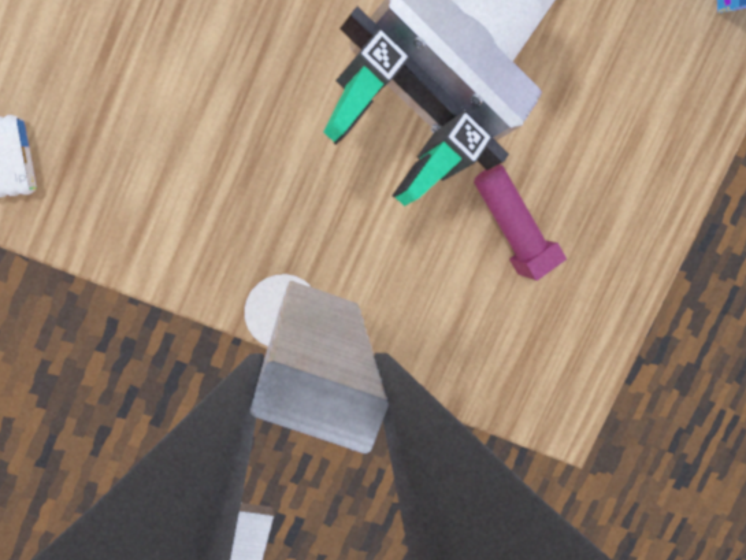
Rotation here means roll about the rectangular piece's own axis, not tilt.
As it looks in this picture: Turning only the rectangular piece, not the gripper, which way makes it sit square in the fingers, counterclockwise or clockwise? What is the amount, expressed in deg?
20° counterclockwise

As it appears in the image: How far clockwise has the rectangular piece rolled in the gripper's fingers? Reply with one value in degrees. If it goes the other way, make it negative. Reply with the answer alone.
+20

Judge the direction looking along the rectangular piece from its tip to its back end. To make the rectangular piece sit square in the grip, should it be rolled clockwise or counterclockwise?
Clockwise

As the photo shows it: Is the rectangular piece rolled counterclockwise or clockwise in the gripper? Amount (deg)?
20° clockwise
